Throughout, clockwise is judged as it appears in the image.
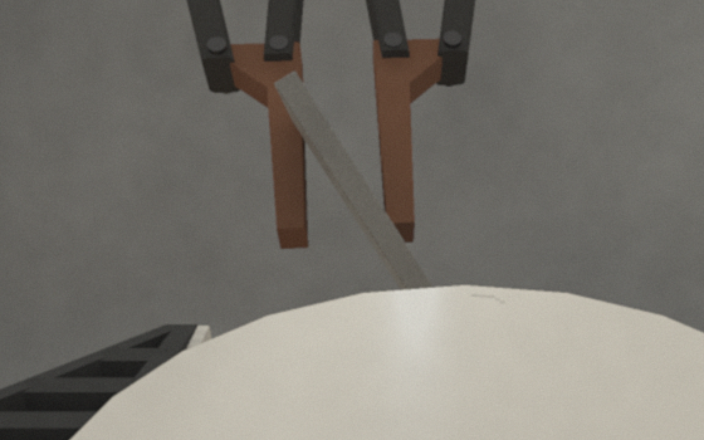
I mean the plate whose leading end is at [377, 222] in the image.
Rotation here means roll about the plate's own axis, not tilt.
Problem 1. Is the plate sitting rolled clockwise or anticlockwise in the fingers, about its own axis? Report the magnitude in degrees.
Anticlockwise, 29°

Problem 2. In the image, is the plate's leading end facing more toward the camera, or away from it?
Toward
